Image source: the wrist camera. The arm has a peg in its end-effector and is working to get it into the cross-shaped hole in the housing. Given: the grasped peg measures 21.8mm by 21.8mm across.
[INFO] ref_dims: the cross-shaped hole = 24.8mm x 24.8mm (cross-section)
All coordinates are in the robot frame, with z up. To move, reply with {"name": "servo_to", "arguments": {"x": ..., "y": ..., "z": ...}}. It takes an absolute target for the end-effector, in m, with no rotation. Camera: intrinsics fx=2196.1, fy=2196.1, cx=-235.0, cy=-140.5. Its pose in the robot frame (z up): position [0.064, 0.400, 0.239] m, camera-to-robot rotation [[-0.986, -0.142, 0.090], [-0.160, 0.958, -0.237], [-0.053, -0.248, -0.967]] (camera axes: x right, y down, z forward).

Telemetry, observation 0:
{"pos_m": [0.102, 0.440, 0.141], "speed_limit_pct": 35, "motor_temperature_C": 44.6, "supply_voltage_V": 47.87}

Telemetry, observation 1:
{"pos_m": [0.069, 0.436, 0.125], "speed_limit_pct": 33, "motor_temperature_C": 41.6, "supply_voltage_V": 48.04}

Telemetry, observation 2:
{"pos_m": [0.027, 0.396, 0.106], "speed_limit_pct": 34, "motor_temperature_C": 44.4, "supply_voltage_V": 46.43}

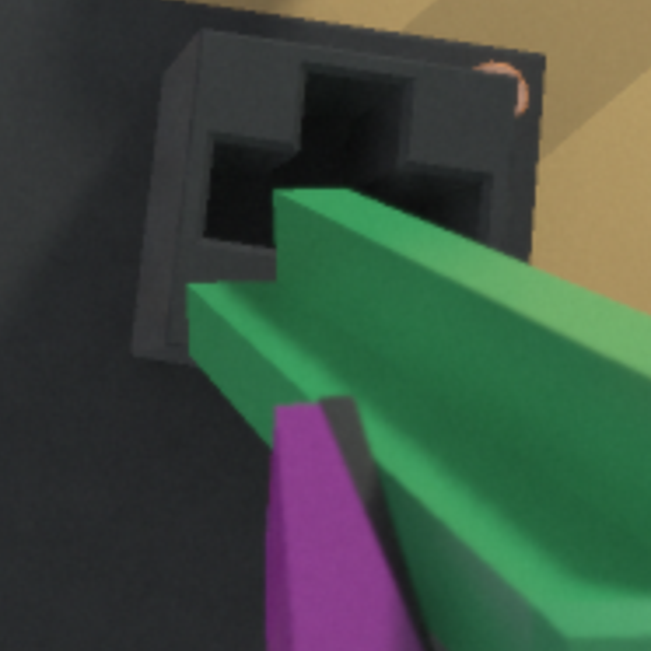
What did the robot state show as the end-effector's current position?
[0.027, 0.396, 0.106]
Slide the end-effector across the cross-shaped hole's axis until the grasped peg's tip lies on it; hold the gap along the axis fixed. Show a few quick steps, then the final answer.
Now at [0.027, 0.396, 0.106]
Move by [-0.004, -0.011, 0.000]
x: 0.027 - 0.004 = 0.023
y: 0.396 - 0.011 = 0.385
z: 0.106 + 0.000 = 0.106
Answer: {"name": "servo_to", "arguments": {"x": 0.023, "y": 0.385, "z": 0.106}}
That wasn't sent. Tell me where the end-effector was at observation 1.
[0.069, 0.436, 0.125]
